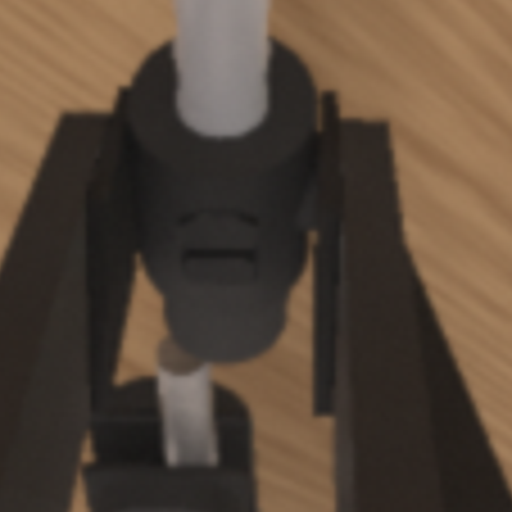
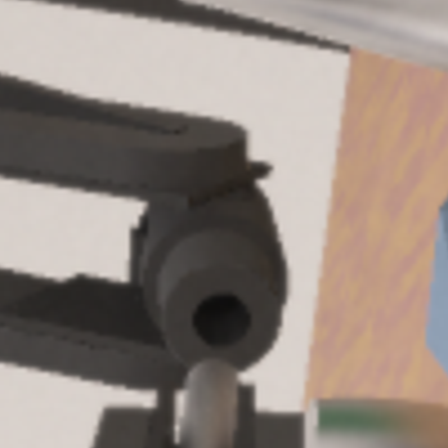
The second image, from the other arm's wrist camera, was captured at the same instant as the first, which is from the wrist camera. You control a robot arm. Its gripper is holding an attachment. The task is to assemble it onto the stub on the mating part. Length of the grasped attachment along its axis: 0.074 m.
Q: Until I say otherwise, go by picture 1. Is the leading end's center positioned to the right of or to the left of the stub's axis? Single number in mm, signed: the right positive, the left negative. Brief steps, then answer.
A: Leading end at [225, 311], stub at [182, 353]
Gap along the axis ≈ 7.9 mm
Pushed straight on, it lands at [227, 351]
Its miss has a component of 45.4 px to the right
Scale that way ≈ 8.59 px/mm
Offset = 45.4 / 8.59 = 5.3 mm
So: 5.3

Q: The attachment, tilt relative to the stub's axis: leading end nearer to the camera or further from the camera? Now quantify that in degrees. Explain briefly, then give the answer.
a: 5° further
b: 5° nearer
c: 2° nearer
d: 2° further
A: If it were straight, the attachment would be seen about 36° from end-on
It's seen about 31° from end-on
Its tail end leans 36 - 31 = 5° nearer to the camera, so its leading end points further from the camera
So: a
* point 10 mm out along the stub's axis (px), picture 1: [178, 302]
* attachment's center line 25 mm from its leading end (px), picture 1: [223, 185]
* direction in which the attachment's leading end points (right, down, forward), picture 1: [-0.09, 0.48, 0.87]
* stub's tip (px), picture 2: [213, 385]
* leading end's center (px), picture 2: [221, 320]
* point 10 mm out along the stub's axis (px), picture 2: [217, 357]
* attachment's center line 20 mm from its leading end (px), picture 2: [214, 269]
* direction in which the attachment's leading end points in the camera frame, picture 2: [0.15, 0.48, -0.86]
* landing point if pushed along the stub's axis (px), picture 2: [218, 341]
